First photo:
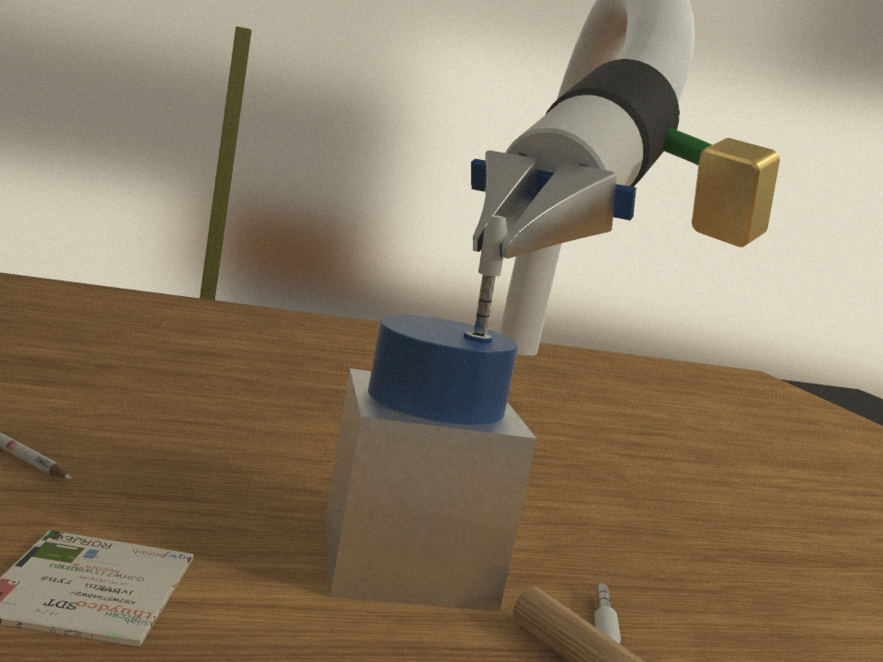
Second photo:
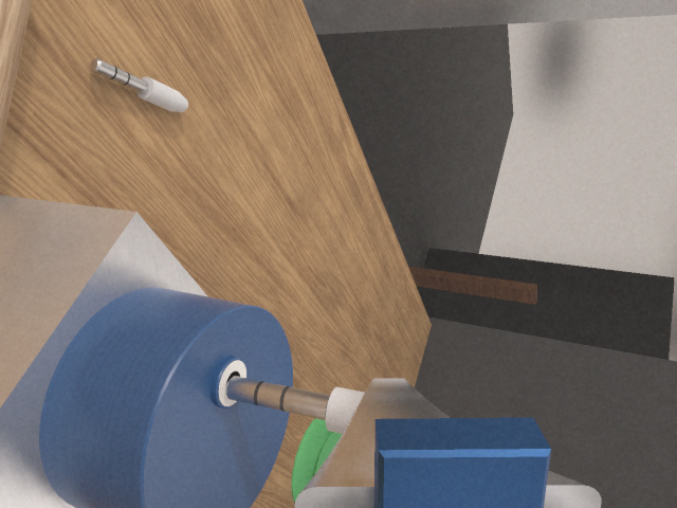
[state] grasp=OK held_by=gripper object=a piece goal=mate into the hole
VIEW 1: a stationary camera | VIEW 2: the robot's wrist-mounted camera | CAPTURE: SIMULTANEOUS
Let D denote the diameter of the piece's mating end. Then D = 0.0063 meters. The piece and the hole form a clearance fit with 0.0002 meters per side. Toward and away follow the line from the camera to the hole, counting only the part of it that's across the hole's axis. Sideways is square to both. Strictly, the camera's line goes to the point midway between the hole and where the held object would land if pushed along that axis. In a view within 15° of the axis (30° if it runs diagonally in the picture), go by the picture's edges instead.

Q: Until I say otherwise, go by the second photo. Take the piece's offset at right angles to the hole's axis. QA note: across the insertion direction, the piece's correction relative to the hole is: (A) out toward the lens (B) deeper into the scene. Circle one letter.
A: B
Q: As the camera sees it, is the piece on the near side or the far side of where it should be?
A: the near side
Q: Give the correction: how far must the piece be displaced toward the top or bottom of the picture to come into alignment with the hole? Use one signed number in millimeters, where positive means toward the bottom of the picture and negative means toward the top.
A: -1.2 mm
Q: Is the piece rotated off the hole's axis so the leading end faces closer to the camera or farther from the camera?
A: closer
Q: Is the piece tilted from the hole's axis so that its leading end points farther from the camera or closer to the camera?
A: closer
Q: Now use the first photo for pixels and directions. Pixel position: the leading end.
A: (480,333)
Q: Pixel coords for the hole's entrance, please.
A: (478,334)
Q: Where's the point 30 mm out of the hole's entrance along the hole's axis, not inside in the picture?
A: (490,274)
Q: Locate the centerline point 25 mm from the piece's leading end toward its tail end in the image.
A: (487,283)
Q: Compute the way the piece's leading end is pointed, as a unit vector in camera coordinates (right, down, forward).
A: [-0.14, 0.95, 0.27]
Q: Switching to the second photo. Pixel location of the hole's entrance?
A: (233,383)
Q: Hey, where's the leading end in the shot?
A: (229,387)
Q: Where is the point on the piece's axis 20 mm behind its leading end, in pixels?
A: (297,401)
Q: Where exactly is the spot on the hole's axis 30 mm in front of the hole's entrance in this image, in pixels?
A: (331,410)
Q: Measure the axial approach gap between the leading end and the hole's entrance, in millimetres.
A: 0.4
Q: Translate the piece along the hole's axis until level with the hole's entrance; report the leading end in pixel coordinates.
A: (228,386)
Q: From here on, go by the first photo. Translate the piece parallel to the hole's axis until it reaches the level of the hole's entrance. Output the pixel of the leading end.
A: (479,334)
